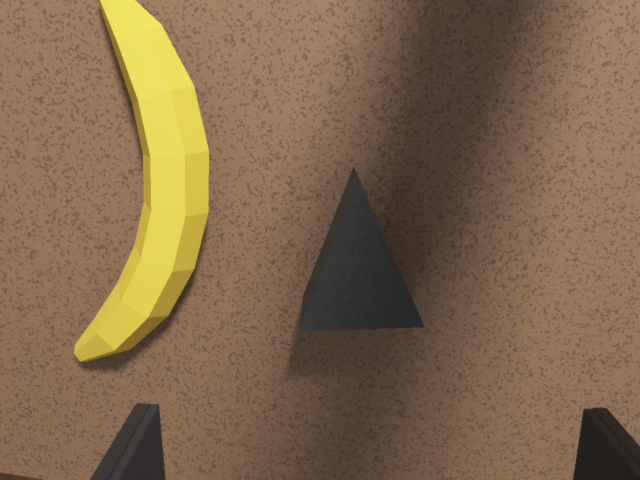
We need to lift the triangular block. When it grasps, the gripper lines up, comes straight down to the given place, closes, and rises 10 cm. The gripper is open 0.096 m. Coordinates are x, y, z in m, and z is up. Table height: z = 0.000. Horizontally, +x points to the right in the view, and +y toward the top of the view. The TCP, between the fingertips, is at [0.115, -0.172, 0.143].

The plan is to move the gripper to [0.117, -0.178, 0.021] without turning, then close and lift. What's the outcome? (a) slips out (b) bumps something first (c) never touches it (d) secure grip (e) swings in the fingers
d
